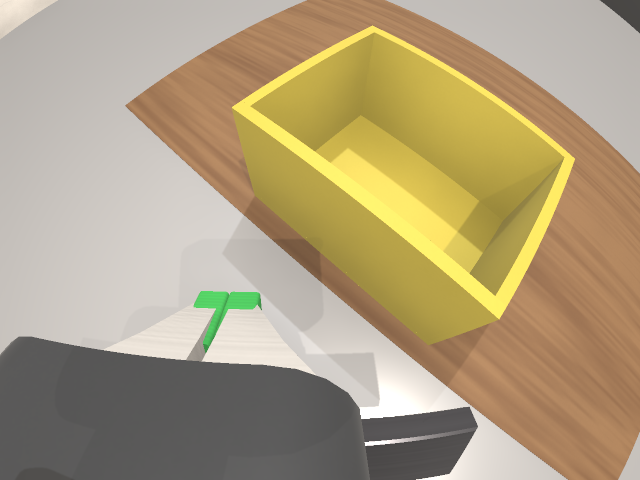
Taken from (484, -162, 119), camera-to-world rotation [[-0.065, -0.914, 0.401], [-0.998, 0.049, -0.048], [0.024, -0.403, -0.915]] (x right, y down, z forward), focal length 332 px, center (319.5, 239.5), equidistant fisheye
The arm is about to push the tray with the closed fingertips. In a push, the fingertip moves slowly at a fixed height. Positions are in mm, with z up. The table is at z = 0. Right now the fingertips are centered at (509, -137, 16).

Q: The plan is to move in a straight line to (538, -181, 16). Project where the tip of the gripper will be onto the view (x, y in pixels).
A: (356, 215)

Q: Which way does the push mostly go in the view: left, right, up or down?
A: right

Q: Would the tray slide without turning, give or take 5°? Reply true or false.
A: true
